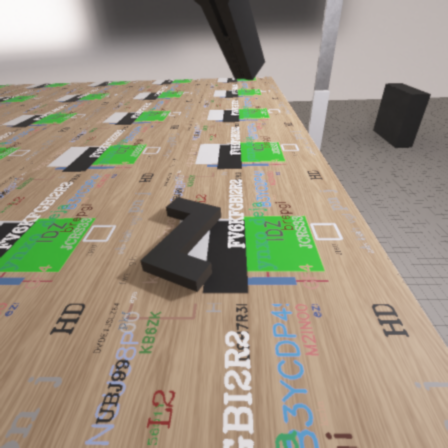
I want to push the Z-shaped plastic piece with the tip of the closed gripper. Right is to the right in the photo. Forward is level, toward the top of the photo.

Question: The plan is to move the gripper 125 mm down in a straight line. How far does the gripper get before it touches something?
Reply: All the way
